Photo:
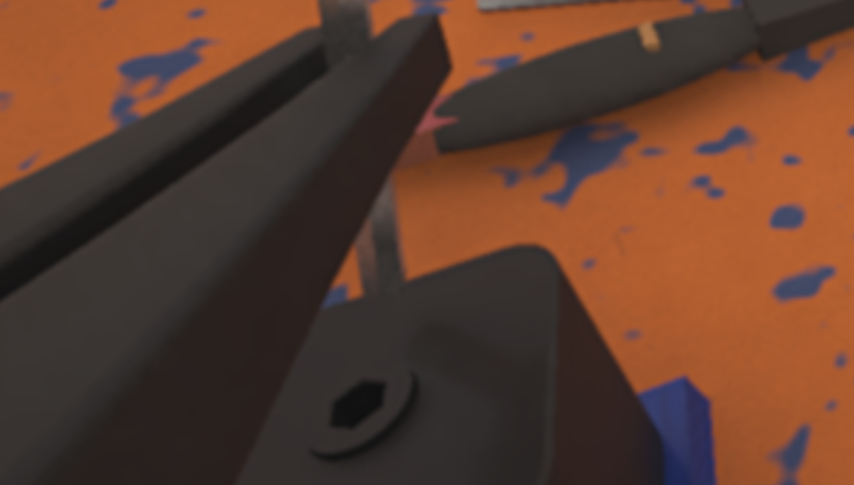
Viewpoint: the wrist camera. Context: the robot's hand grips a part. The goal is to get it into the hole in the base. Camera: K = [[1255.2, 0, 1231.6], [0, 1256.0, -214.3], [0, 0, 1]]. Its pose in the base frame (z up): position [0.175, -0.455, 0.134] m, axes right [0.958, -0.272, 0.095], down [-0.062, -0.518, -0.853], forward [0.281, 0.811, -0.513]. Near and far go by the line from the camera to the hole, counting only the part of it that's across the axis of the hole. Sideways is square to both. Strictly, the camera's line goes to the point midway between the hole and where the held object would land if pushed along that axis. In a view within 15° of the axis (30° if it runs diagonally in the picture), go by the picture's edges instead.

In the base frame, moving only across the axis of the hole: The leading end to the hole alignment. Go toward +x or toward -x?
-x
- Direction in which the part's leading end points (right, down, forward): [-0.14, 0.92, 0.37]
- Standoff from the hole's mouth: 3.2 mm
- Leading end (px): [385, 286]
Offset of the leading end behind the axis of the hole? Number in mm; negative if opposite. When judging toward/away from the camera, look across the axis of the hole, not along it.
5.9
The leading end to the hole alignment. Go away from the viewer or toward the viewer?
Toward
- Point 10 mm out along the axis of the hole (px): [297, 331]
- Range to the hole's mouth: 13.1 cm
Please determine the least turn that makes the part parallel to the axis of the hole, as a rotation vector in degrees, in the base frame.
[9, -14, 1]
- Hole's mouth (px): [357, 403]
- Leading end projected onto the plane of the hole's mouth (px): [401, 308]
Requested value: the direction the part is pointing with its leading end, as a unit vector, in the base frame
[-0.09, -0.13, -0.99]
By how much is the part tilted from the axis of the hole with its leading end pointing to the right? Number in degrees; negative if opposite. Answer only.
-17
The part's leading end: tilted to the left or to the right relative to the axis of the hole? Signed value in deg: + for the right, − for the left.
-17
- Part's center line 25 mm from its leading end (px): [348, 34]
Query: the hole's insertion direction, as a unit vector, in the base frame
[0.16, 0.02, -0.99]
